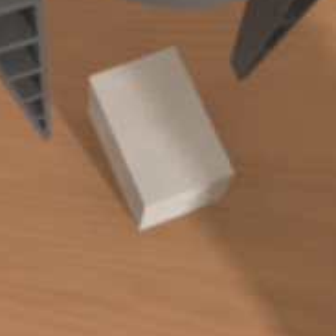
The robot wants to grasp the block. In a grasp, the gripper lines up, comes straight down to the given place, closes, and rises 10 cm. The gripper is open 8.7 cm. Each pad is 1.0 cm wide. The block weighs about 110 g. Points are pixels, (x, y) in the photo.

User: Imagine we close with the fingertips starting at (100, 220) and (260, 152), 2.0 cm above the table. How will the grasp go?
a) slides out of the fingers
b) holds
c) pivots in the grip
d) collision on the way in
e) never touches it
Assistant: b
